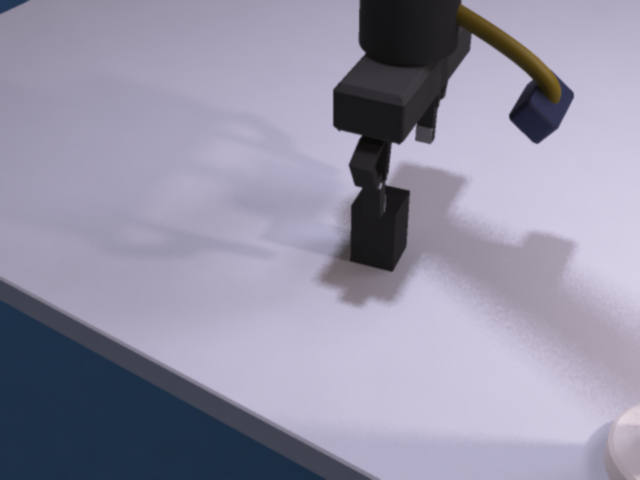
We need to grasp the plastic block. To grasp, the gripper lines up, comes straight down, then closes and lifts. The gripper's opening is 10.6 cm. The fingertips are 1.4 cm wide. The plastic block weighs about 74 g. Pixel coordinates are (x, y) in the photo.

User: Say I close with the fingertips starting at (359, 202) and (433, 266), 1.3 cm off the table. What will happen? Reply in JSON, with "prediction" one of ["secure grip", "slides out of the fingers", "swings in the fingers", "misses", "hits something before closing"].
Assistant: {"prediction": "slides out of the fingers"}
